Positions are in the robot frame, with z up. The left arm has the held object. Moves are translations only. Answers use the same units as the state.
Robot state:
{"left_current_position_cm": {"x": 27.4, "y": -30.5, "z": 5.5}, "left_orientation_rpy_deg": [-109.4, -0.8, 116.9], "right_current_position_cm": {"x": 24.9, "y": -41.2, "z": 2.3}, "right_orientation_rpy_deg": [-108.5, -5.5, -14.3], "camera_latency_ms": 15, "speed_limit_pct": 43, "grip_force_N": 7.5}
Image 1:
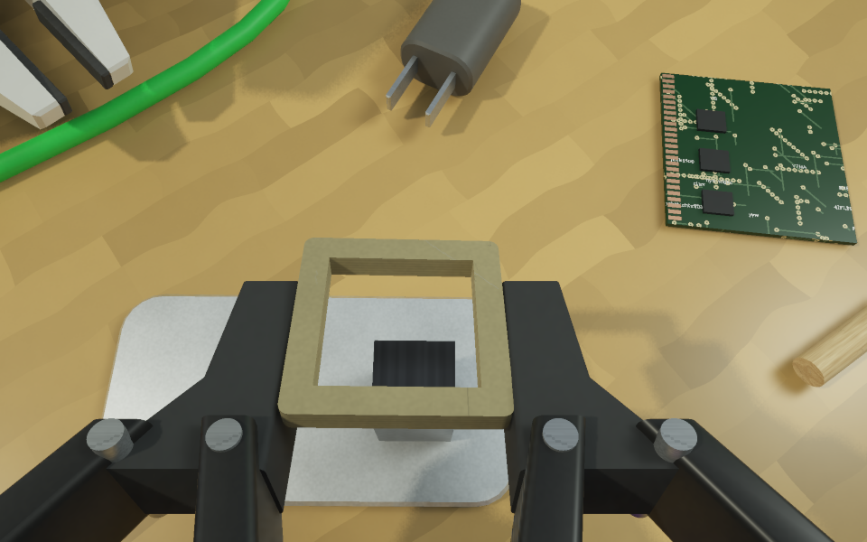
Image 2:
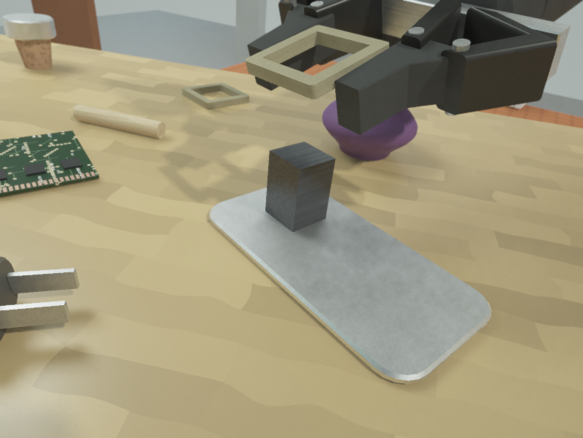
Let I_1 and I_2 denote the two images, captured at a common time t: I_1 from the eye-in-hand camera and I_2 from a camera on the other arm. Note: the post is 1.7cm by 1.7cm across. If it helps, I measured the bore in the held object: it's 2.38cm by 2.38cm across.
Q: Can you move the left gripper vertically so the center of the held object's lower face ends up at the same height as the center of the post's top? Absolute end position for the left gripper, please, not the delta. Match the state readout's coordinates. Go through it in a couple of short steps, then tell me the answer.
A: Now at {"x": 27.4, "y": -30.5, "z": 5.5}
Move by {"x": 0.0, "y": 0.0, "z": -3.2}
x: 27.4 + 0.0 = 27.4
y: -30.5 + 0.0 = -30.5
z: 5.5 - 3.2 = 2.3
So: {"x": 27.4, "y": -30.5, "z": 2.3}
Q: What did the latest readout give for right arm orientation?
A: [-108.5, -5.5, -14.3]
